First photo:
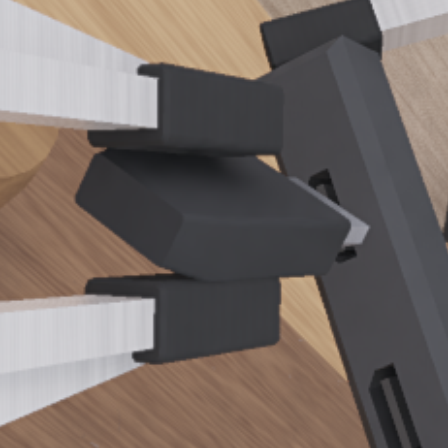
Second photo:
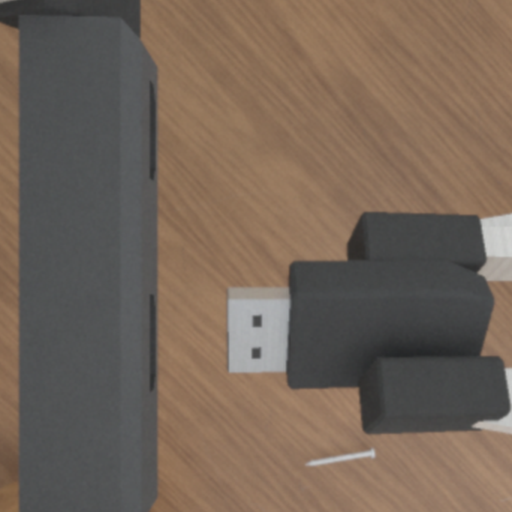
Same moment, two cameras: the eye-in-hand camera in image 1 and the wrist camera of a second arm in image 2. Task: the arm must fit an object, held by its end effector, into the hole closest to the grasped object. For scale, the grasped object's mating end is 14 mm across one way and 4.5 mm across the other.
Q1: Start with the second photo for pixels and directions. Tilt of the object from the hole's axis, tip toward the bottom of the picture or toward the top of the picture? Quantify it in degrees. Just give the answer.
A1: 1 deg down
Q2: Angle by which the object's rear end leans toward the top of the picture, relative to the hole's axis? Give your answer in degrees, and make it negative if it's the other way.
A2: +1
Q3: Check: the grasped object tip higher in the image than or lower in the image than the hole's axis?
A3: Higher
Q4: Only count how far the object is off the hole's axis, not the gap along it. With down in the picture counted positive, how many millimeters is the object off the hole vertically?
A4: -2.2 mm
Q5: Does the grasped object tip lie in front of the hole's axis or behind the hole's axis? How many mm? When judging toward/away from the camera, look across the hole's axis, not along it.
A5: 5.8 mm in front
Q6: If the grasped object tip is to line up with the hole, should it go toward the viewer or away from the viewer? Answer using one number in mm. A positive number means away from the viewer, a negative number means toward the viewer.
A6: +5.8
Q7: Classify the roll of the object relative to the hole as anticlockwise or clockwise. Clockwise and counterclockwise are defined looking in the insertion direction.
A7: Anticlockwise
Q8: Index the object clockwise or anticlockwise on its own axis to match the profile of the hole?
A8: Clockwise
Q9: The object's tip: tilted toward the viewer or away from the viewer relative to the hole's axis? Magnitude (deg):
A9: 5 deg toward
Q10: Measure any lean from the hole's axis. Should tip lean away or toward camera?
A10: away
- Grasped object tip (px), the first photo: x=326, y=215
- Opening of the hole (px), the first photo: x=328, y=218
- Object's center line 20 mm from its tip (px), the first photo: x=237, y=212
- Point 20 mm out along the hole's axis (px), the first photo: x=257, y=210
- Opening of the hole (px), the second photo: x=152, y=342
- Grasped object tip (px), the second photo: x=226, y=327
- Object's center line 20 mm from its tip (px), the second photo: x=361, y=325
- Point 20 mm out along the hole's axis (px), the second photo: x=284, y=341
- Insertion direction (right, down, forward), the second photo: [-1.00, 0.00, -0.06]
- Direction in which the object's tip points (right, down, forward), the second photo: [-0.99, 0.01, -0.15]
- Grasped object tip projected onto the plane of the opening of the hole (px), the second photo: x=145, y=327
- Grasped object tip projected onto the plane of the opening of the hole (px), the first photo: x=363, y=219
